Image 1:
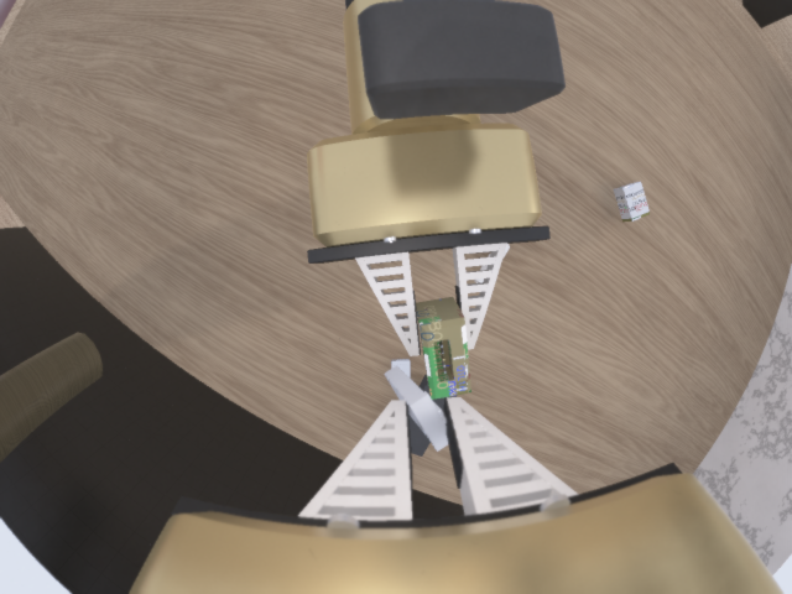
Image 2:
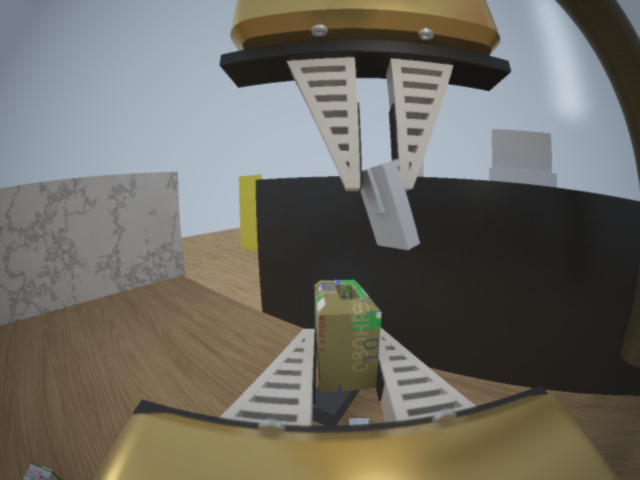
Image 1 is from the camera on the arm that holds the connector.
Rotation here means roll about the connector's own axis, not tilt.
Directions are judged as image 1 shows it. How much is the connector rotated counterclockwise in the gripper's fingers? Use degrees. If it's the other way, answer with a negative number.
25

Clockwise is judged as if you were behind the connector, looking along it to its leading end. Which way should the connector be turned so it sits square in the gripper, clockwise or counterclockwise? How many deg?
25° clockwise
